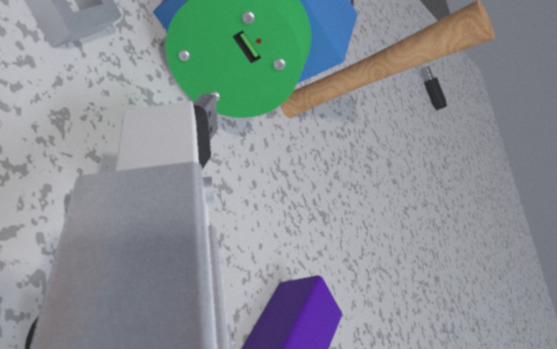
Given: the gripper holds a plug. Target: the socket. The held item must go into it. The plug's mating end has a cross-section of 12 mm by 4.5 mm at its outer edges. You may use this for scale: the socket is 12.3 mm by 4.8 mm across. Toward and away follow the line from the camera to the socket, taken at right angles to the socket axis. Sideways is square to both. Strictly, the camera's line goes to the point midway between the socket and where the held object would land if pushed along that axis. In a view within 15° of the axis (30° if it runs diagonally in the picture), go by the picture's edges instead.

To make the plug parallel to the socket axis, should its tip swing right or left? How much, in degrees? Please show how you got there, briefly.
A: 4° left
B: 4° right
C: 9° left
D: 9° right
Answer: Tip at (210, 111)
10 mm back along its center line: (197, 128)
If it were straight, that would be at (199, 130)
The difference has a component of 2.3 px left
At about 3.47 px/mm, that's 2.3 / 3.47 = 0.7 mm
Its tail end leans asin(0.7 / 10) = 4° that way, so its tip points right
So: A
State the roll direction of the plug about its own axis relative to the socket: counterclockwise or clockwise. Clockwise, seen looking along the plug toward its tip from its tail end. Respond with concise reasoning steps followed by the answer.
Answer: Across its tip, its midline runs from (203, 110) to (217, 112)
Matched to the socket, that would run from (204, 114) to (215, 108)
So it's rolled about 31° clockwise
So: clockwise
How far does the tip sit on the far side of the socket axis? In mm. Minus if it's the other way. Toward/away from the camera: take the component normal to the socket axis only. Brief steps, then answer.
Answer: Tip at (210, 111), socket at (246, 47)
Gap along the axis ≈ 42.1 mm
Pushed straight in, it lands at (247, 47)
Its miss has a component of 0.2 px closer to the camera
Scale that way ≈ 2.52 px/mm
Offset = 0.2 / 2.52 = 0.1 mm
So: -0.1
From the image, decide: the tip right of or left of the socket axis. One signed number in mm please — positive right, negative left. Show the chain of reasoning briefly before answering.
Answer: Tip at (210, 111), socket at (246, 47)
Gap along the axis ≈ 42.1 mm
Pushed straight in, it lands at (247, 47)
Its miss has a component of 0.1 px right
Scale that way ≈ 2.82 px/mm
Offset = 0.1 / 2.82 = 0.0 mm
So: 0.0
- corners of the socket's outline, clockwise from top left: (231, 36), (242, 29), (261, 58), (250, 63)
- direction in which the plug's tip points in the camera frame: [0.41, -0.57, 0.71]
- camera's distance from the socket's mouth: 19.9 cm
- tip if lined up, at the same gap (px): (209, 111)
